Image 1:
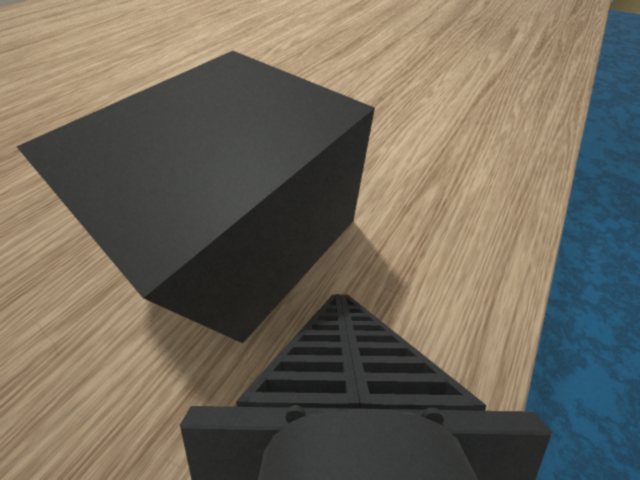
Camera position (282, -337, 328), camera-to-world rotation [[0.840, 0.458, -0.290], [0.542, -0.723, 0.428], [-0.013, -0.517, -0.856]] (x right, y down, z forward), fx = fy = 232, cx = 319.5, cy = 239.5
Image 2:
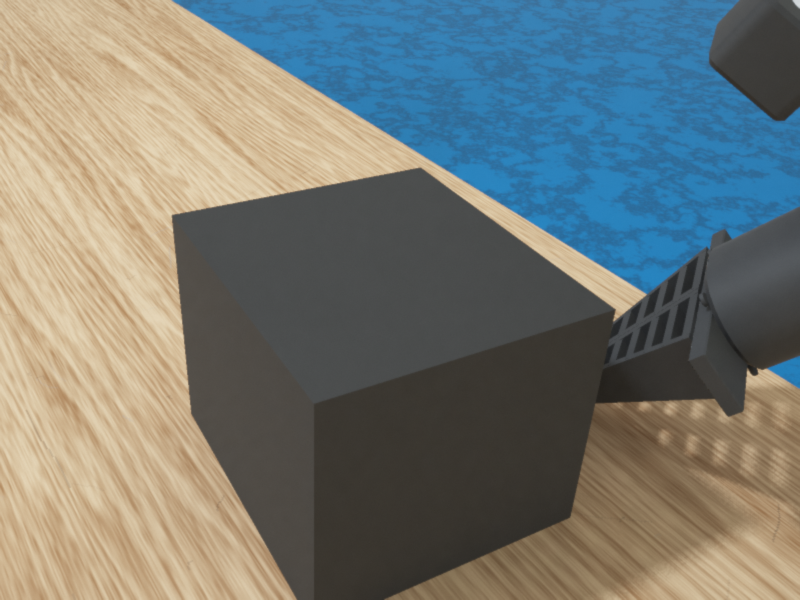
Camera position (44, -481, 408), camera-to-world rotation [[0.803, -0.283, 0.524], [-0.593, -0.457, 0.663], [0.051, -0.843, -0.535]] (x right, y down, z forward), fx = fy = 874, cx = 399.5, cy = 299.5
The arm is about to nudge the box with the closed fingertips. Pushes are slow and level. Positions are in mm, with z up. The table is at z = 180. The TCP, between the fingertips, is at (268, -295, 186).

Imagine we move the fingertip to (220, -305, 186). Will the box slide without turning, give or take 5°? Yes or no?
No

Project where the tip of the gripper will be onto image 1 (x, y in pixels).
(269, 272)

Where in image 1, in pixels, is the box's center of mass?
(237, 195)

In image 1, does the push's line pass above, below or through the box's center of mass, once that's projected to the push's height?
Below it
